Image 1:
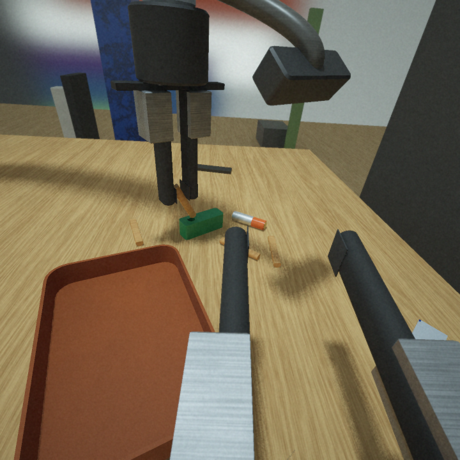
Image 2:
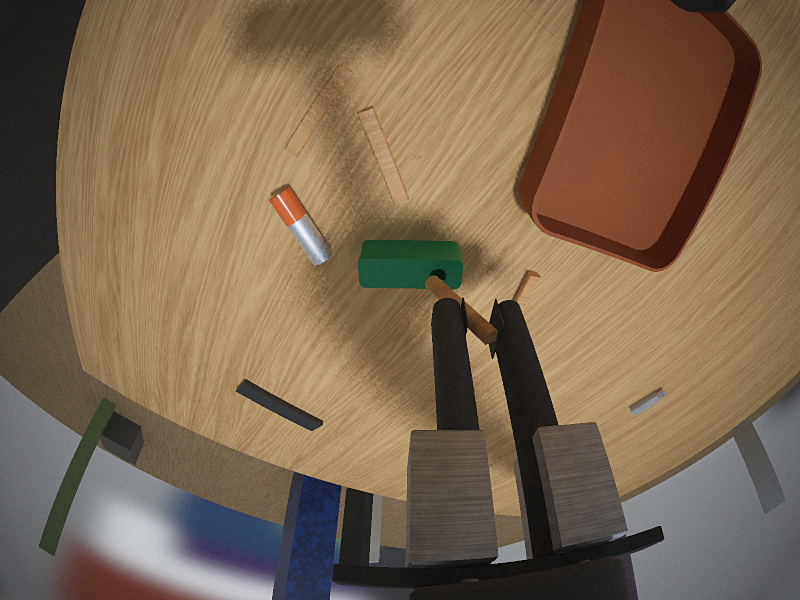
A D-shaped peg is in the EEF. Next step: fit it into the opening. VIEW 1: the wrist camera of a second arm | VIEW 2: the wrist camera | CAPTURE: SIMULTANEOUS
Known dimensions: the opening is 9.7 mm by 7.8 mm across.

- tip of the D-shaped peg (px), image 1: (193,215)
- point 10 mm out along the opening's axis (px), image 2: (439,286)
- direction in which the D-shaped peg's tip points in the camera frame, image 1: [0.27, 0.55, 0.79]
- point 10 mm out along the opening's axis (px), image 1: (191,212)

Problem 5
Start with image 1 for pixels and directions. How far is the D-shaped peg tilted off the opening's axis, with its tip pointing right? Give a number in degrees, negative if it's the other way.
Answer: 22

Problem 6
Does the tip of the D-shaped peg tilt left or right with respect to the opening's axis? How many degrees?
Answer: right, 22 degrees
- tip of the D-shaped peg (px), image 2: (431,282)

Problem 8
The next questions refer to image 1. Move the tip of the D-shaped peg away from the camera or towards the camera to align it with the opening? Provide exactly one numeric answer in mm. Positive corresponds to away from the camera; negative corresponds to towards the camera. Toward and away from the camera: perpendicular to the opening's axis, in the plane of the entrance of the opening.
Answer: -3.1

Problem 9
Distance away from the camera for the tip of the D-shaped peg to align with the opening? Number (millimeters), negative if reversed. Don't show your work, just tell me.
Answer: -3.1

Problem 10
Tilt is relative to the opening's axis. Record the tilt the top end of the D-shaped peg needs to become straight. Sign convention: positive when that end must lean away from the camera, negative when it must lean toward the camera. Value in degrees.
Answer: 18°

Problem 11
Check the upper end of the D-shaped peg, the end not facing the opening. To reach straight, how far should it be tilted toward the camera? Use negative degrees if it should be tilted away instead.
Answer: -18°
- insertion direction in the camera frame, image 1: [-0.07, 0.82, 0.56]
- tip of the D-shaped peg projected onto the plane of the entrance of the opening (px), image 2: (431,278)

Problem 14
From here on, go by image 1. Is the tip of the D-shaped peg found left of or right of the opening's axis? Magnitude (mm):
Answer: right, 2.5 mm

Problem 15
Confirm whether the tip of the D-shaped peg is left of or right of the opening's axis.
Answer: right
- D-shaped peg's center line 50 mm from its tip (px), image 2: (486,332)
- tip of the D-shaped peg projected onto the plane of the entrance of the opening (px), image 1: (193,217)
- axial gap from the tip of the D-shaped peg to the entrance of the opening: 4.2 mm
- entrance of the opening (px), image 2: (437,276)
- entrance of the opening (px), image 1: (191,219)
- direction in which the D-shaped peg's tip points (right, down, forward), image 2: [-0.45, -0.51, 0.73]
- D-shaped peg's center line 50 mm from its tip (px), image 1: (176,189)
